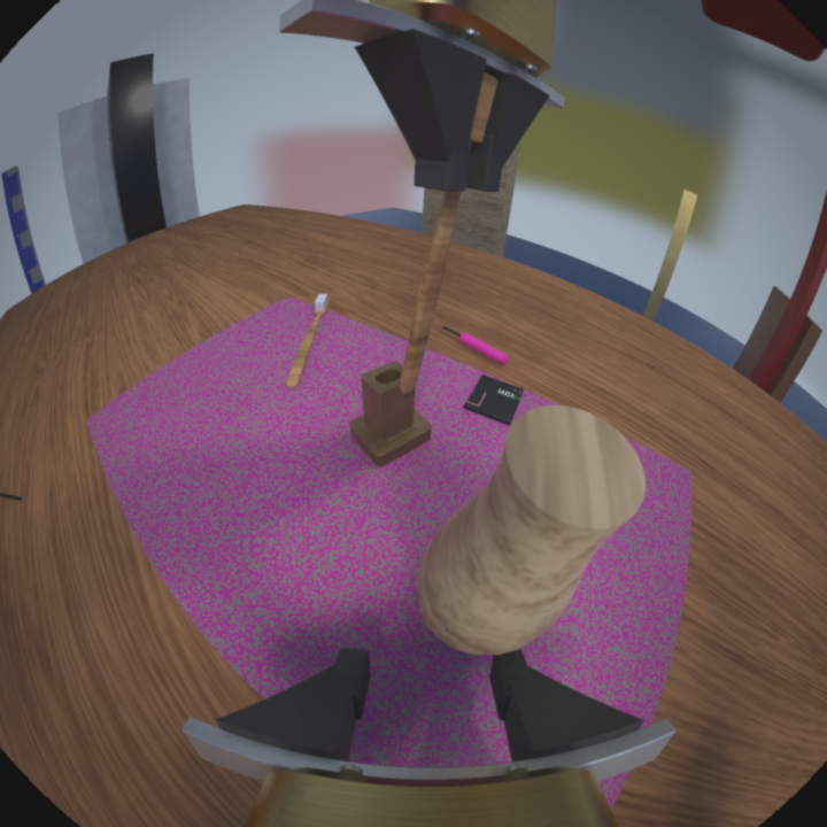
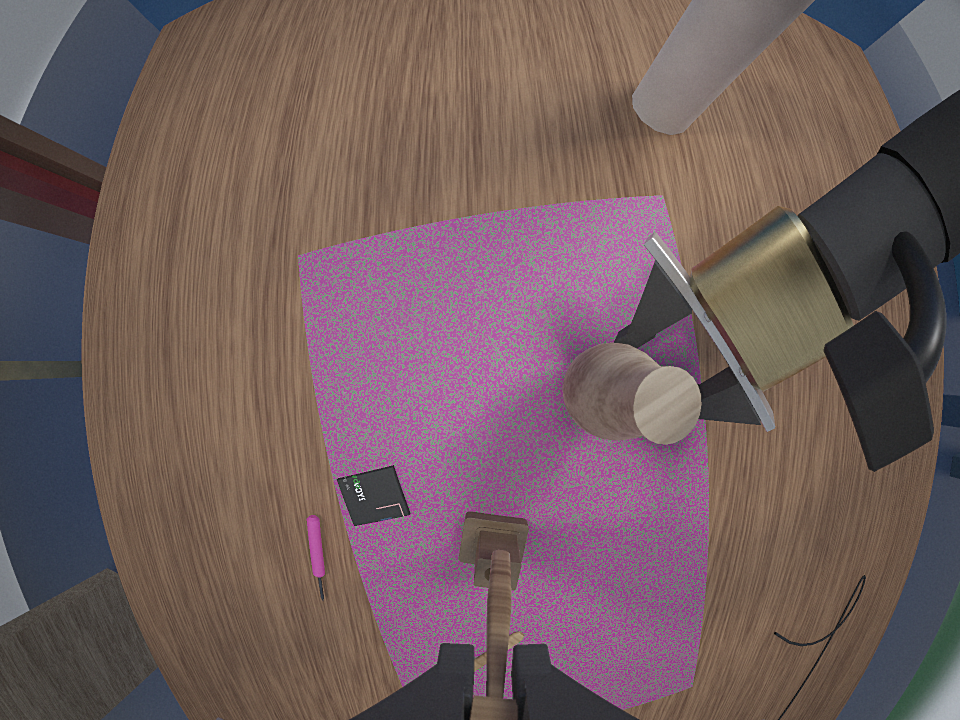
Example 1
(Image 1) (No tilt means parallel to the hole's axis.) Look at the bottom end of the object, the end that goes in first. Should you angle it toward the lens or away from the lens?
toward
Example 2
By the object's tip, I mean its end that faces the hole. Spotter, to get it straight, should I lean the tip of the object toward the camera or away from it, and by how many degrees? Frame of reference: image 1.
Toward the camera, 3°
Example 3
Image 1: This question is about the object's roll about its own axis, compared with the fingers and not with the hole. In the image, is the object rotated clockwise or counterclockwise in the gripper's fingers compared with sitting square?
clockwise
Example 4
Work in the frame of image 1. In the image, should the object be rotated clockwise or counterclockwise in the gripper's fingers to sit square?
counterclockwise
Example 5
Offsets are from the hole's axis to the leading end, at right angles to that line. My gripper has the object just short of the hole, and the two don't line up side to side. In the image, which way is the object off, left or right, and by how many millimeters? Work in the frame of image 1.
Right, 9.4 mm
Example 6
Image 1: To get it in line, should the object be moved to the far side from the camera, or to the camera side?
To the far side from the camera, 11.7 mm.
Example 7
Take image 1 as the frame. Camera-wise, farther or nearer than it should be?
Nearer
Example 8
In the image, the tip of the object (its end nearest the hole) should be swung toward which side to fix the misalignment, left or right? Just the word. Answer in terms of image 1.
right
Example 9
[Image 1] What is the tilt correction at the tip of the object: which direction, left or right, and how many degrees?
Right, 7°
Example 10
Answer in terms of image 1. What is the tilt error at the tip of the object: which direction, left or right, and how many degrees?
Left, 7°
